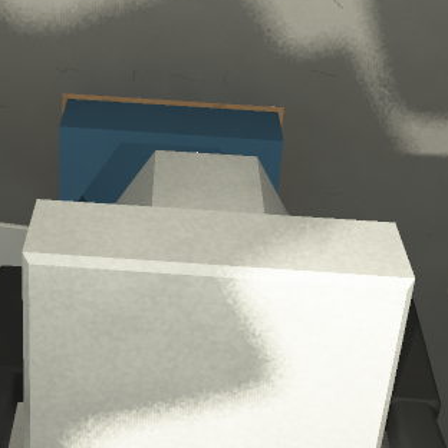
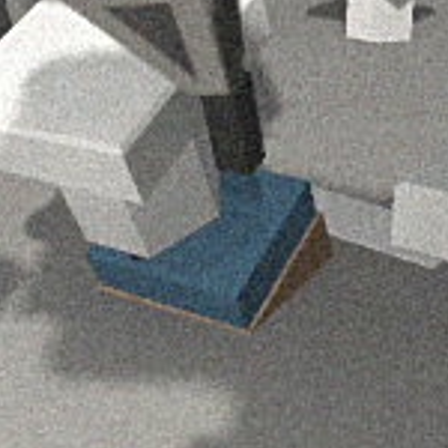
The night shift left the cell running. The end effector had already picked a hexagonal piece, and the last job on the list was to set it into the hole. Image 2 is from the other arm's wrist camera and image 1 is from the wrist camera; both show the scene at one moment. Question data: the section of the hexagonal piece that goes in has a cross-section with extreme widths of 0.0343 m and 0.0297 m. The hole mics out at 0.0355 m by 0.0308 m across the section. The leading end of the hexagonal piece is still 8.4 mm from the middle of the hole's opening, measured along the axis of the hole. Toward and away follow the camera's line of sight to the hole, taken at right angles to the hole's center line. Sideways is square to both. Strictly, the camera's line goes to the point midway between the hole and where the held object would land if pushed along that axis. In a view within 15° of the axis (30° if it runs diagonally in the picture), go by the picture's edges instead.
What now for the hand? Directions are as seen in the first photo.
Move the hexagonal piece 6 mm left and 4 mm to the far side. Then slide it straight in.
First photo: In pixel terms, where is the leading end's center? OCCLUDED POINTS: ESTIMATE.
(200, 226)
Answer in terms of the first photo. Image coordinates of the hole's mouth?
(165, 217)
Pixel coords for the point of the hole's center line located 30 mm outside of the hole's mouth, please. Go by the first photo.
(159, 326)
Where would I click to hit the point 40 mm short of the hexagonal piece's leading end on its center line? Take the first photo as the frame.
(203, 400)
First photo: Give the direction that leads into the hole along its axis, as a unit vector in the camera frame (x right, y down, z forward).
[0.06, -0.38, 0.92]
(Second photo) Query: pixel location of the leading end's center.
(153, 199)
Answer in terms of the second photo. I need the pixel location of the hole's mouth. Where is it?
(196, 217)
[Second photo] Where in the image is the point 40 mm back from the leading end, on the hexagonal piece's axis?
(95, 57)
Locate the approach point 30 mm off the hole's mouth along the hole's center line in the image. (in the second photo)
(158, 119)
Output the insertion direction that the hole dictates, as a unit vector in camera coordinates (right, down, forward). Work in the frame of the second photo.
[0.15, 0.55, 0.82]
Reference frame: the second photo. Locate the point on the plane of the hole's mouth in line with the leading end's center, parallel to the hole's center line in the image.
(164, 225)
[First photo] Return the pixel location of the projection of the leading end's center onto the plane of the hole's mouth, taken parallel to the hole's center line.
(200, 199)
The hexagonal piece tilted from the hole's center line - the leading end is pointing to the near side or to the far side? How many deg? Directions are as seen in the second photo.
near side, 1°
